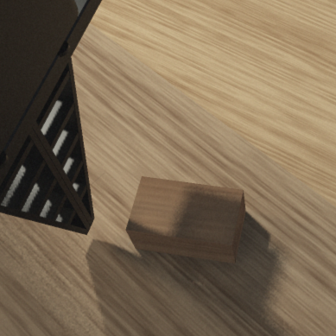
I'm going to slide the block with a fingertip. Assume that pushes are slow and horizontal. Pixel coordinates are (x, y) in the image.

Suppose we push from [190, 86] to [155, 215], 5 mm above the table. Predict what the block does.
It slides, and turns counterclockwise by about 35° (seen from above).
